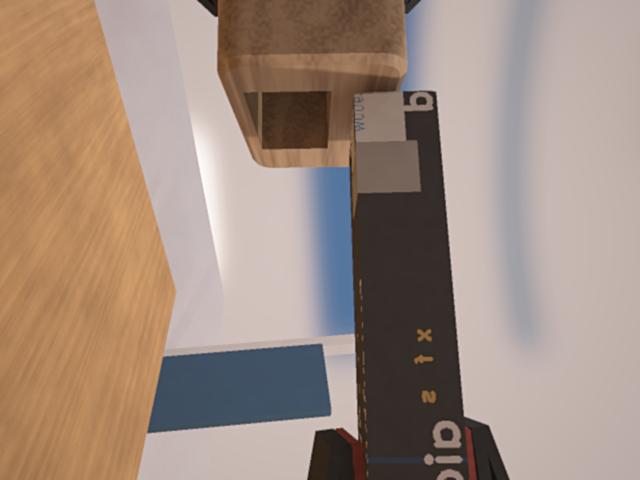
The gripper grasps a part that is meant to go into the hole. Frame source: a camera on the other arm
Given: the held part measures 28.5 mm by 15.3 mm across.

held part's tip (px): (386, 126)
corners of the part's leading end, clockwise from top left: (358, 92), (430, 90), (407, 151), (352, 153)
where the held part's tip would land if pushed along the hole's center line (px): (385, 115)
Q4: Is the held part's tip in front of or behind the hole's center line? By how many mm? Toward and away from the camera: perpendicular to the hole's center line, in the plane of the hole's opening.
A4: in front, 2.7 mm
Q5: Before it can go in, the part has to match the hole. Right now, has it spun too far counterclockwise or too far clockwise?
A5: counterclockwise
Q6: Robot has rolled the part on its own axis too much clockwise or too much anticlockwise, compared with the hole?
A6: anticlockwise
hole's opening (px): (291, 124)
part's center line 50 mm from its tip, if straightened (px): (396, 361)
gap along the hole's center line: 2.5 mm
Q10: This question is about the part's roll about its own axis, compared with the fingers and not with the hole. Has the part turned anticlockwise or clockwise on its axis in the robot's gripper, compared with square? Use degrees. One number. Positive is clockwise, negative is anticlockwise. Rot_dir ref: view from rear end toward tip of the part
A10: -14
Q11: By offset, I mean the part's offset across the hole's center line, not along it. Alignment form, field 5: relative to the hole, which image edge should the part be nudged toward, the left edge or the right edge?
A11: Left edge
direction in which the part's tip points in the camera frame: [-0.01, -0.97, 0.24]
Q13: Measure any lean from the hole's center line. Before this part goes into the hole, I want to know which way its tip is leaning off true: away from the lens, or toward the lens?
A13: Away from the lens
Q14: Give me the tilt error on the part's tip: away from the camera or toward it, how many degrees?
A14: Away from the camera, 4°
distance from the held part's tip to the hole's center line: 21.2 mm
